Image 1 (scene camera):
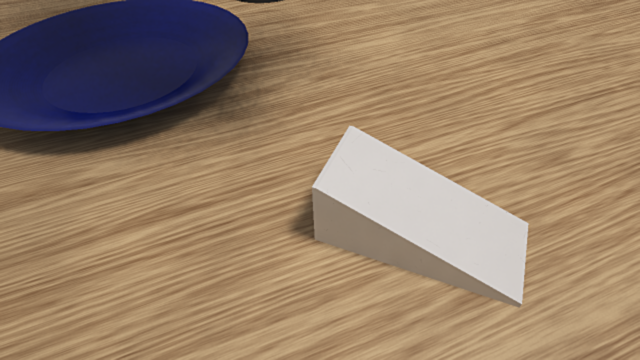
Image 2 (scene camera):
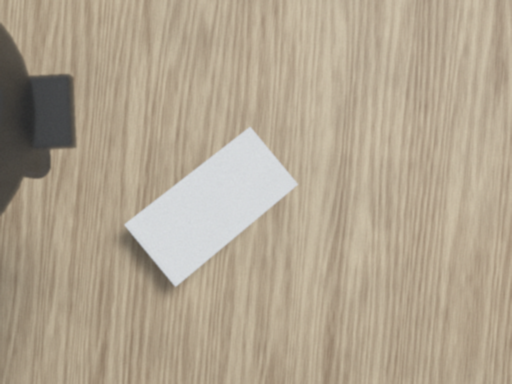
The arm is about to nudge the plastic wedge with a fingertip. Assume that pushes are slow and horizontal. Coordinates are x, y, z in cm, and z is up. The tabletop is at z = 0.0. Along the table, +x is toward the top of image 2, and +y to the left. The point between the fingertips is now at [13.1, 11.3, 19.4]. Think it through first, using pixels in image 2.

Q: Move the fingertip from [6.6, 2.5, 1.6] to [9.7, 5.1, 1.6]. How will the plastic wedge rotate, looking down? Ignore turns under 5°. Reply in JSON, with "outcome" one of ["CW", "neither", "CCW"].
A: Center of mass: [198, 217]
Path: [255, 284] to [211, 231]
Looking along the push, its line passes 0.1 cm right of the center of mass.
That leaves almost no lever to turn it.
Answer: {"outcome": "neither"}
